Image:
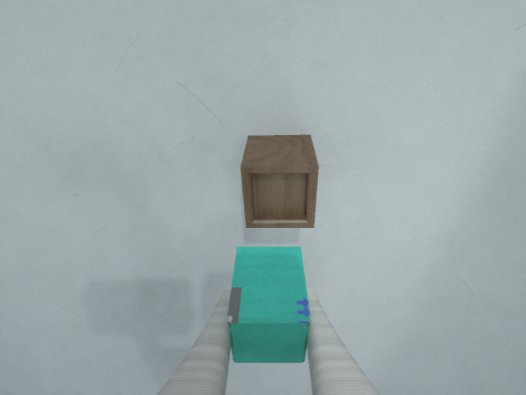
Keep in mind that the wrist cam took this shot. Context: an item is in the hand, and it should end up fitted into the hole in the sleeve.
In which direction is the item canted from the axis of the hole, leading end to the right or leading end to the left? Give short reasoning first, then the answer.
Leading end at [268, 266]
20 mm back along its center line: [268, 314]
If it were straight, that would be at [267, 314]
The difference has a component of 1.9 px to the right
At about 3.13 px/mm, that's 1.9 / 3.13 = 0.6 mm
Its back end leans asin(0.6 / 20) = 2° that way, so its leading end points to the left
Answer: left
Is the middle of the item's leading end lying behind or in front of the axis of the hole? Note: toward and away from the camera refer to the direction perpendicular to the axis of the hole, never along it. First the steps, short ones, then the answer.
Leading end at [268, 266], hole at [279, 199]
Gap along the axis ≈ 31.0 mm
Pushed straight in, it lands at [270, 216]
Its miss has a component of 17.5 px away from the viewer
Scale that way ≈ 1.76 px/mm
Offset = 17.5 / 1.76 = 9.9 mm
Answer: behind
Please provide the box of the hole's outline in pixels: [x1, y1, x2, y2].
[250, 174, 308, 221]
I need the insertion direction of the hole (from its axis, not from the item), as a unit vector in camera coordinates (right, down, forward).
[0.03, -0.54, 0.84]
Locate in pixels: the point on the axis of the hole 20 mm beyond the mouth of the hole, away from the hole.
[279, 228]
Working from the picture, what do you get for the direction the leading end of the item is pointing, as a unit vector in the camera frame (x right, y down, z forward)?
[0.00, -0.54, 0.84]
